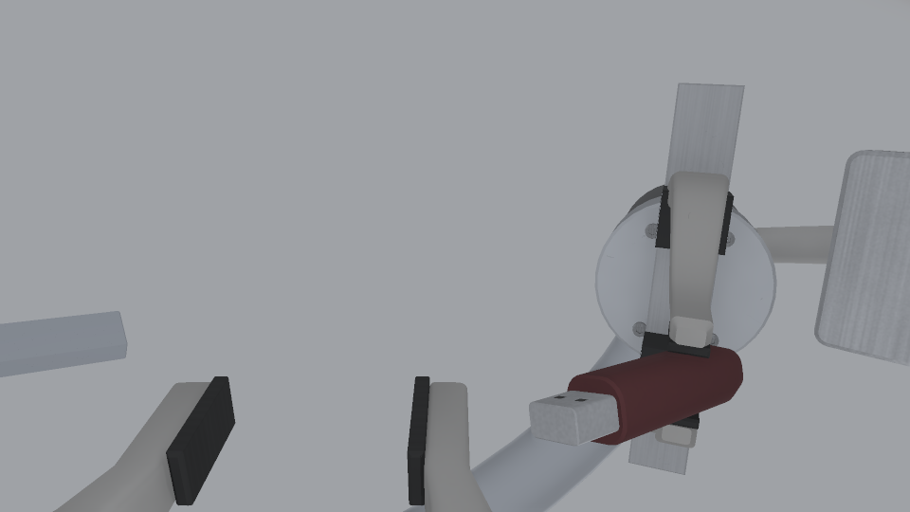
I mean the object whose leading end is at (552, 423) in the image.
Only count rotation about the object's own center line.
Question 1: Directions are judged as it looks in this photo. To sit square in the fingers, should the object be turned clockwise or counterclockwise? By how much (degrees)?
16.7° clockwise
